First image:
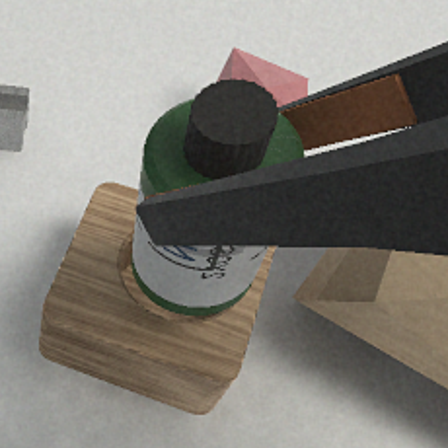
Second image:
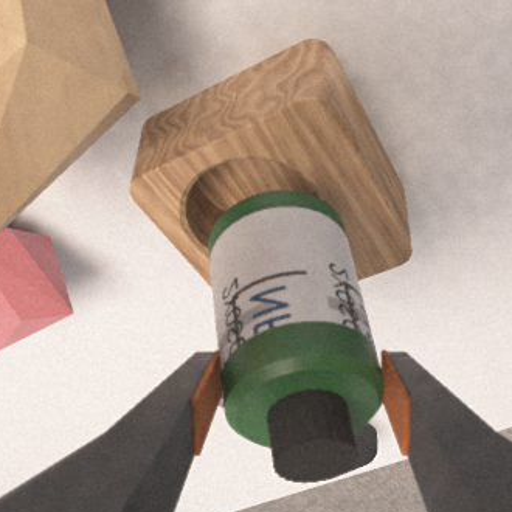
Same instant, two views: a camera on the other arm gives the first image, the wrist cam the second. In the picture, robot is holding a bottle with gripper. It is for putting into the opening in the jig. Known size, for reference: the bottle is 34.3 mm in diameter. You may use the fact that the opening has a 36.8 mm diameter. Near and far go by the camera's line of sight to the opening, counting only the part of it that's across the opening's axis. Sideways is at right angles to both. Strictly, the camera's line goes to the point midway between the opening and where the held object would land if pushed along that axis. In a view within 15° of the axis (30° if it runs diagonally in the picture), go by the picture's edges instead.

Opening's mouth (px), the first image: (181, 267)
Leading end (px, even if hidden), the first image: (191, 265)
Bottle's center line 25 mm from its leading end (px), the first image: (204, 217)
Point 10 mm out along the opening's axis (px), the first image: (188, 248)
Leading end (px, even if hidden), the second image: (276, 239)
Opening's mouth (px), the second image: (253, 218)
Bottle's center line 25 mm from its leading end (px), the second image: (289, 314)
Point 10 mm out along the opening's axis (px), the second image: (252, 244)
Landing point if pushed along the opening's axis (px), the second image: (277, 201)
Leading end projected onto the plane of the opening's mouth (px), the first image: (180, 290)

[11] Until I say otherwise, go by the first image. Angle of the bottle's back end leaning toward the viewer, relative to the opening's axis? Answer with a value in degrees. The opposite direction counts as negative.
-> 7

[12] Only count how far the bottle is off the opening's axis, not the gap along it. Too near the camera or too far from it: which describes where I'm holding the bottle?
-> Too near the camera.

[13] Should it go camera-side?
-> No.
